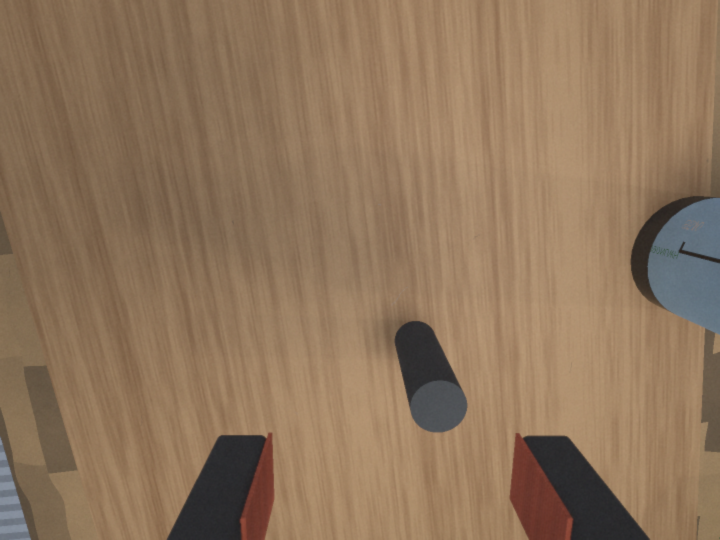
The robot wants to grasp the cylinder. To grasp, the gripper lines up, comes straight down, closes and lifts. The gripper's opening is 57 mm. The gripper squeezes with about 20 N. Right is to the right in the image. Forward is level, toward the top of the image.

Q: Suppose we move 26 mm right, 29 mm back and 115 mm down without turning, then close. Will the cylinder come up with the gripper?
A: Yes

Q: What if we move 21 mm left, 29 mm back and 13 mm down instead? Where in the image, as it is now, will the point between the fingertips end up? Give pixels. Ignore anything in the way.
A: (313, 526)

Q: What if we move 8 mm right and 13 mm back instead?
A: (426, 513)

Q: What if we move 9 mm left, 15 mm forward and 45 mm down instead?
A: (356, 337)
